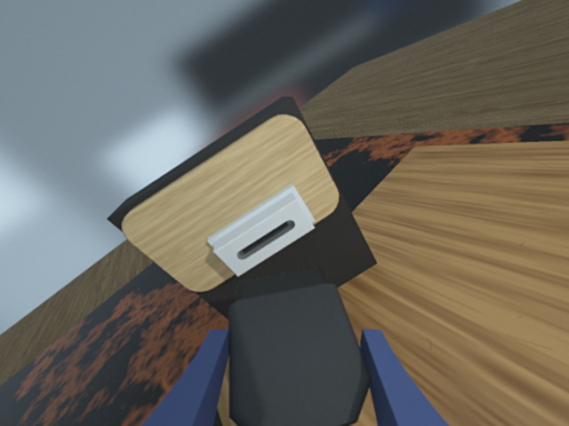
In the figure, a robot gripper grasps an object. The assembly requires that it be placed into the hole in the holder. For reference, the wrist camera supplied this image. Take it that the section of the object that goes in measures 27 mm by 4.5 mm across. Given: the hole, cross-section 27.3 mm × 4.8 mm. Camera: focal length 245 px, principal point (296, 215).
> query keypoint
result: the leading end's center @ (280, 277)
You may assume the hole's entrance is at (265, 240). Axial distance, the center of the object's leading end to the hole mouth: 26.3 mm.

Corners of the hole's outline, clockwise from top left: (234, 253), (290, 218), (296, 226), (241, 261)
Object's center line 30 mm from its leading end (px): (302, 392)
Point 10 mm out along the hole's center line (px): (269, 254)
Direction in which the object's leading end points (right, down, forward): [-0.21, -0.64, 0.74]
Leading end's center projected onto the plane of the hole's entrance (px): (268, 234)

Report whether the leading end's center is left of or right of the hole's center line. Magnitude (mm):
Right, 1.5 mm

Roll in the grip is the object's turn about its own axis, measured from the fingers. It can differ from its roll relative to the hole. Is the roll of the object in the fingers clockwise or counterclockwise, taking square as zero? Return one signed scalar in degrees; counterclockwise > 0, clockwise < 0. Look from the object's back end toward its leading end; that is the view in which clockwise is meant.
1

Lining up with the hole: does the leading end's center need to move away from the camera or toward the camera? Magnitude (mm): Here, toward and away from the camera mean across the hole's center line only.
Away, 2.0 mm

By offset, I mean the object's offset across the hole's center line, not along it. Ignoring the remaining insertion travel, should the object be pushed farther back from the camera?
Yes.

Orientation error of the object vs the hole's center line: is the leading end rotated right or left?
Right

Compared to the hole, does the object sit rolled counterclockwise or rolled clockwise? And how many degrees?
Clockwise, 26°

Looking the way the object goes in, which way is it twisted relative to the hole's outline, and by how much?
Clockwise, 26°

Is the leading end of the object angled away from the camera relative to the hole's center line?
No

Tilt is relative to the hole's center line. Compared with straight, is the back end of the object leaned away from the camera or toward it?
Away from the camera
